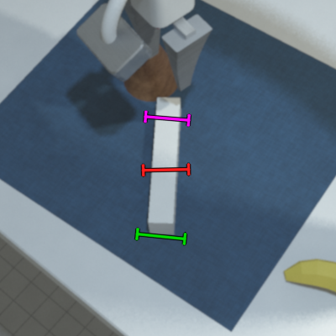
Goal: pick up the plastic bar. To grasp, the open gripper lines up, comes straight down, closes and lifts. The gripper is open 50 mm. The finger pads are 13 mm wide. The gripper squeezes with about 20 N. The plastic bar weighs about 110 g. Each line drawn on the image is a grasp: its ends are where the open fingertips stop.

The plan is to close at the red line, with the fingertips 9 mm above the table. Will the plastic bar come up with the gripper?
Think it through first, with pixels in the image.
Open fingertips: (143, 170) and (188, 169)
Way in: clear.
The fingers overlap it by 20 mm from their tips.
Width at the pads: 26 mm
Once gripped, the pads press on it head-on.
Weight: about 110 g
Center of mass: (165, 163), 4 mm horizontally from the middle of where it's gripped
The pads can hold that.
Answer: Yes.
